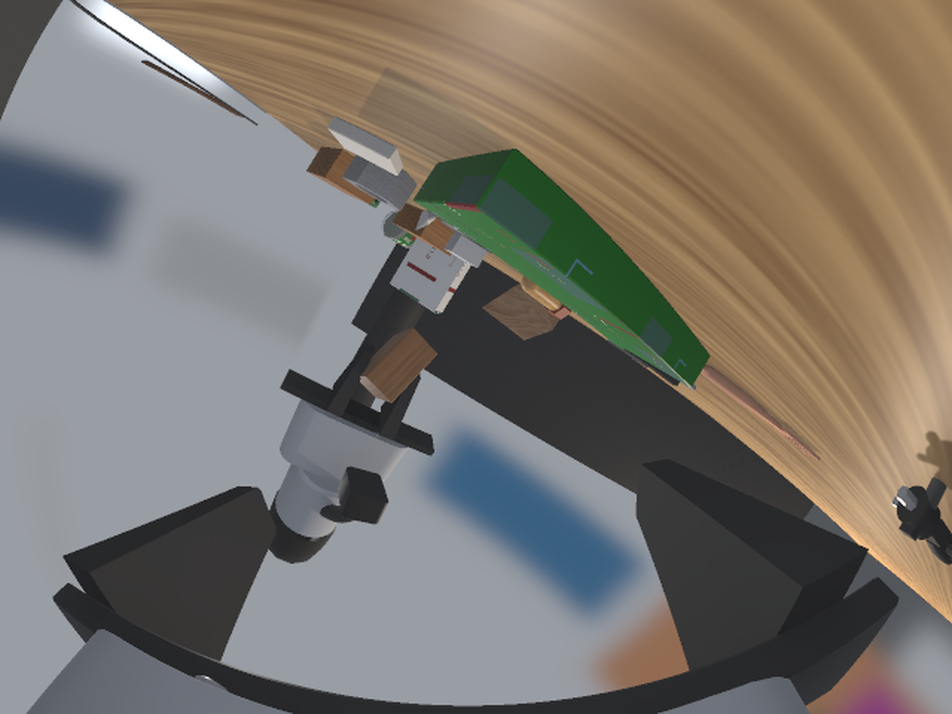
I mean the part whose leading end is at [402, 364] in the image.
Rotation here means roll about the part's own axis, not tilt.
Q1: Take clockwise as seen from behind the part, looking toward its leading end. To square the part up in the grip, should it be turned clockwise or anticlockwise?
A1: clockwise
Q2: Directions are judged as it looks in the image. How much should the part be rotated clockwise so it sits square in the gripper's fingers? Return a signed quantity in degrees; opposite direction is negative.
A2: -19
